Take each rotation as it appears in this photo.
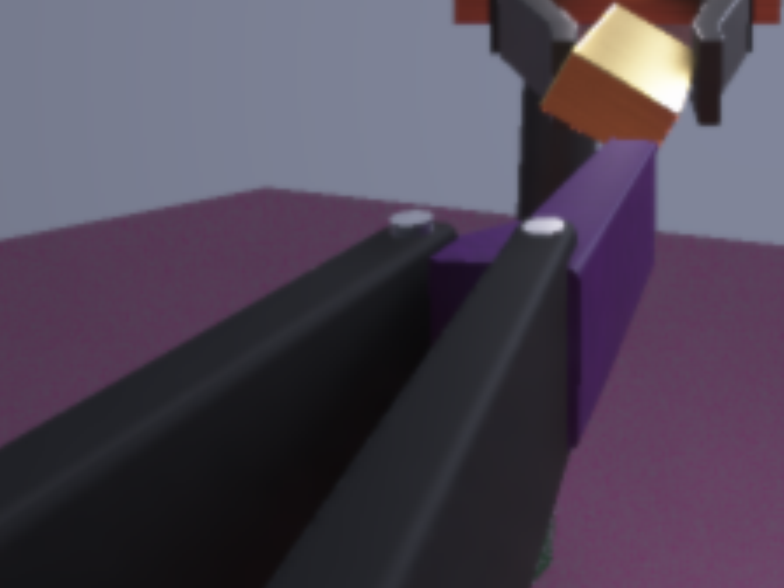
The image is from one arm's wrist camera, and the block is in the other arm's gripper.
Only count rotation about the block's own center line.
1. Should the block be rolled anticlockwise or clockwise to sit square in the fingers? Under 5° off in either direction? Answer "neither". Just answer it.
anticlockwise

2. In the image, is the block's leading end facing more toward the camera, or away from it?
toward
